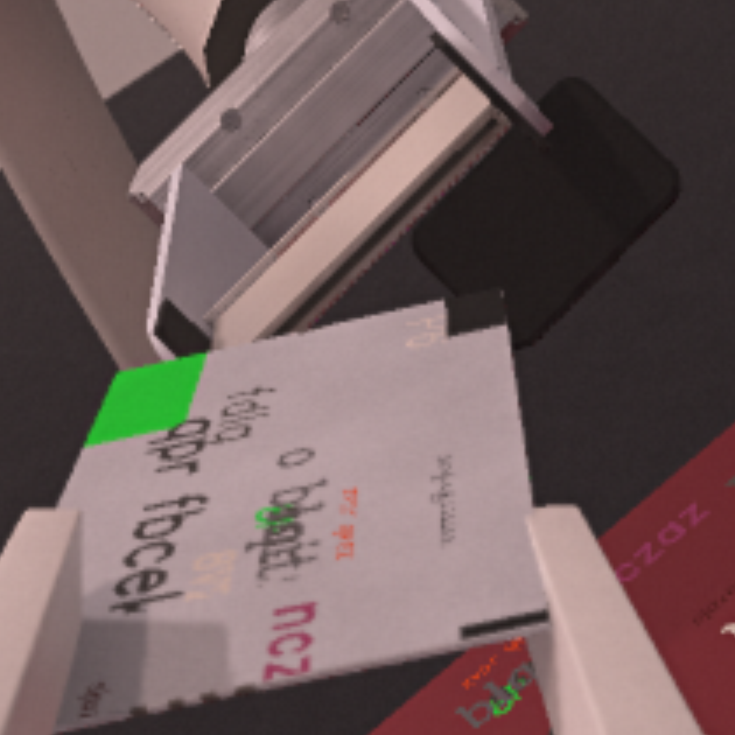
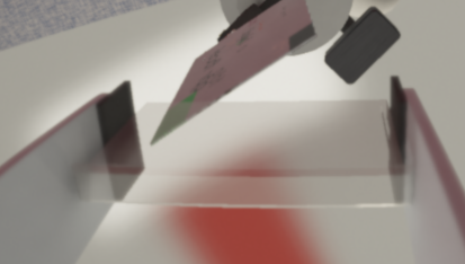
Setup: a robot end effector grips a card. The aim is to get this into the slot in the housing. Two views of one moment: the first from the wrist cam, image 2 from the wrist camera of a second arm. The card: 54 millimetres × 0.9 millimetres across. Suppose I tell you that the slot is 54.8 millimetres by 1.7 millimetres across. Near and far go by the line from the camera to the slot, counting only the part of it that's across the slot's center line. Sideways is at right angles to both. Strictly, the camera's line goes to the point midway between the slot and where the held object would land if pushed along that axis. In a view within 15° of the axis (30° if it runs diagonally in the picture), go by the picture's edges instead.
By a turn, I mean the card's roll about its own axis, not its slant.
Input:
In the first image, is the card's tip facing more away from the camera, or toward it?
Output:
away

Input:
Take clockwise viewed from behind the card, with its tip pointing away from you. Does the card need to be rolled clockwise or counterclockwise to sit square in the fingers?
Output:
clockwise
